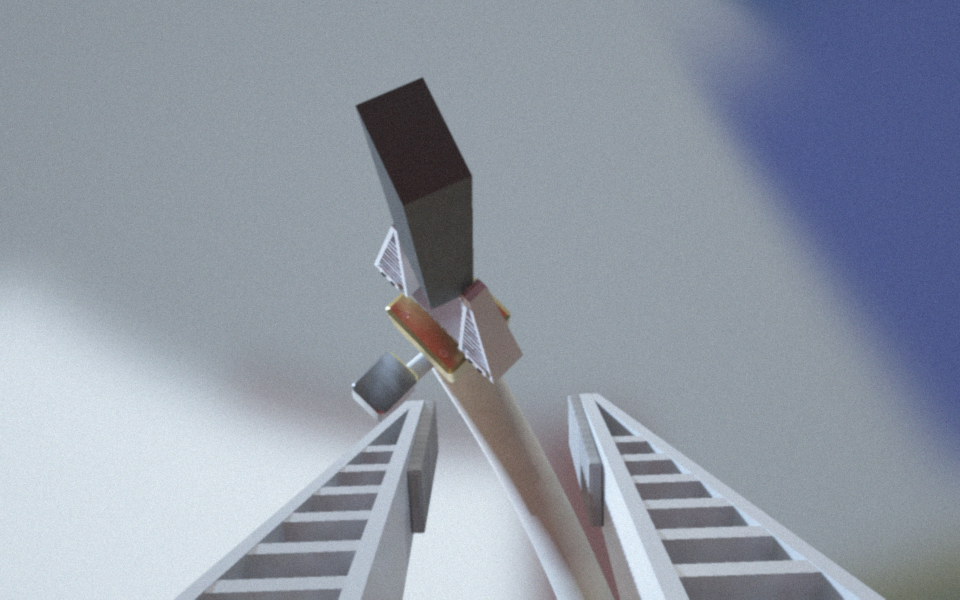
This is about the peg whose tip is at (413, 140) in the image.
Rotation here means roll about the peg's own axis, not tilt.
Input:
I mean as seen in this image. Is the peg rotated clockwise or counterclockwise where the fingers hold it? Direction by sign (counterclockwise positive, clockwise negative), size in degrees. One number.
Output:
-20

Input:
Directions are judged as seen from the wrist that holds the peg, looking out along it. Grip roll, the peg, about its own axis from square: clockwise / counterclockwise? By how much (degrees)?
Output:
counterclockwise, 20 degrees

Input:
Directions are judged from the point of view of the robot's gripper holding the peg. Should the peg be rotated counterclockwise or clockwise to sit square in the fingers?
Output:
clockwise
